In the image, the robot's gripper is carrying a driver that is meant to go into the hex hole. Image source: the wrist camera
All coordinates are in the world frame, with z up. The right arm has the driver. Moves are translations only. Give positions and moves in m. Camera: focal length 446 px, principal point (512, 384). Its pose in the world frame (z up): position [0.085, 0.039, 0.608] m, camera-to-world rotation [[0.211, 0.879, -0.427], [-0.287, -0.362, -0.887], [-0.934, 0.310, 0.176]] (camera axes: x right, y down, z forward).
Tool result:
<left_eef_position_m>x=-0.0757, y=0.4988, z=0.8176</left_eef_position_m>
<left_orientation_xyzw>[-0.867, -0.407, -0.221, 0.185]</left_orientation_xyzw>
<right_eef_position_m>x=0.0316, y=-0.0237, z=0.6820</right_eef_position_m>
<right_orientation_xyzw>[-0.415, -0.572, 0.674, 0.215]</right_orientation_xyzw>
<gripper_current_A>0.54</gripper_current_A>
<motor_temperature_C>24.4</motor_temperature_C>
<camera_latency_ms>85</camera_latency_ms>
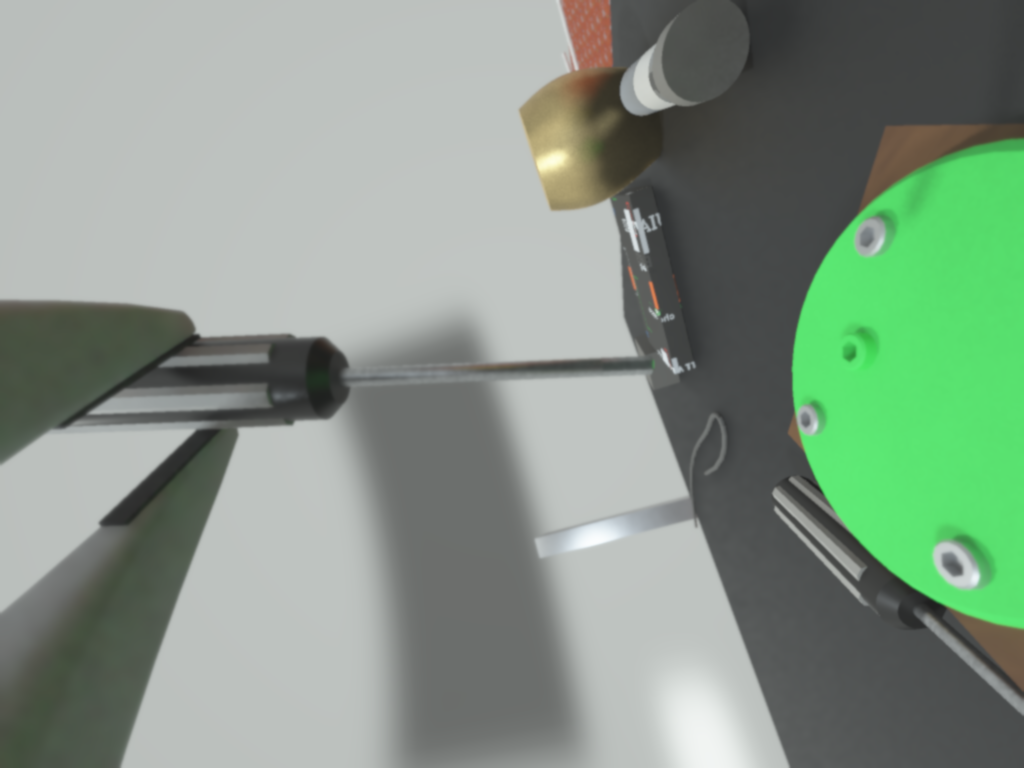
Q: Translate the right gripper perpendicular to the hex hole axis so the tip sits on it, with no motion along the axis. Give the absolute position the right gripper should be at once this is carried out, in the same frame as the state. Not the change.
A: x=0.0324, y=-0.0200, z=0.6812

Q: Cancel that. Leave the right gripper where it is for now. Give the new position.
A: x=0.0316, y=-0.0237, z=0.6820
